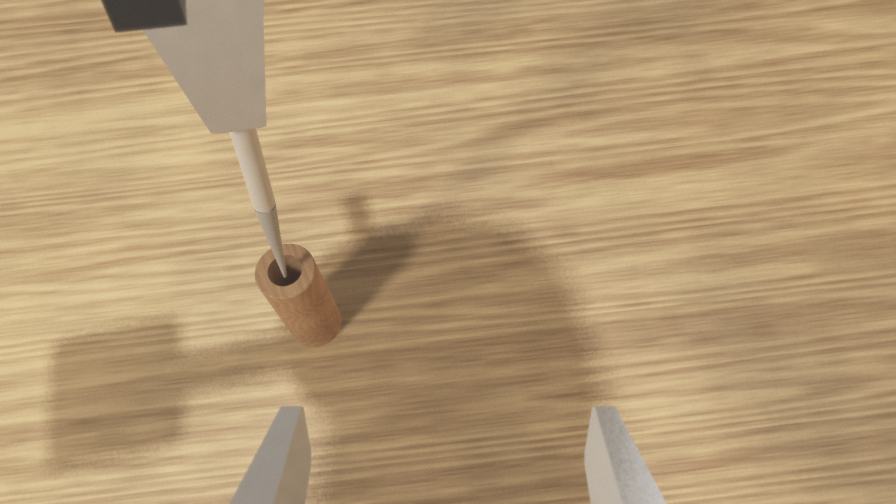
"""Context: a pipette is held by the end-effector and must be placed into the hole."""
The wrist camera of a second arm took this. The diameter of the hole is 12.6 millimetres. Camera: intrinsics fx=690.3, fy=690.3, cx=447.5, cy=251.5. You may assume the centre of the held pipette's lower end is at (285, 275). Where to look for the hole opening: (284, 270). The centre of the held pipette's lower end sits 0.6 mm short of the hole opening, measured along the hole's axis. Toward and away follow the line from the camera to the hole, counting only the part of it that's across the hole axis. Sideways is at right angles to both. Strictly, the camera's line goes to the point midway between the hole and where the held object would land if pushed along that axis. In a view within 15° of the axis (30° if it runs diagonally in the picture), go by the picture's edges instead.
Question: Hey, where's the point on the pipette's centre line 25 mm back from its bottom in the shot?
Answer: (274, 238)
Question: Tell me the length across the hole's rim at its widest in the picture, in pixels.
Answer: 36
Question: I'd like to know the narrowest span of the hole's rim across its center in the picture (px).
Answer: 30
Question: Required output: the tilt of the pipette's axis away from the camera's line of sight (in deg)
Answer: 30.7
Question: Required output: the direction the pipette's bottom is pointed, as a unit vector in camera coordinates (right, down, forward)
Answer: [-0.06, 0.52, 0.85]
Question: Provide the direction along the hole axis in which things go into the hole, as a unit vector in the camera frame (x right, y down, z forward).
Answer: [0.04, 0.45, 0.89]
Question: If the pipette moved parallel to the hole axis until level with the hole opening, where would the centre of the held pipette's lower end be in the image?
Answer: (285, 276)
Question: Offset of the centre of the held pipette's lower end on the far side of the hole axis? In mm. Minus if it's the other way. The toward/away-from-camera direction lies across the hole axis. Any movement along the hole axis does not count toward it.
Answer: -2.2
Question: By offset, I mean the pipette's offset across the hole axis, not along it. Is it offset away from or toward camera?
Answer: Toward
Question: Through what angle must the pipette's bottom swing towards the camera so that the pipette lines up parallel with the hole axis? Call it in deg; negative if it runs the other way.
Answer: -1.0
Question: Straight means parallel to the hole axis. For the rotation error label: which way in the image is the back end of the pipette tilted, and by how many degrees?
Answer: Right, 7.4°
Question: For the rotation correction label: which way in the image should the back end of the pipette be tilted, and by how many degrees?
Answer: Left, 7.4°
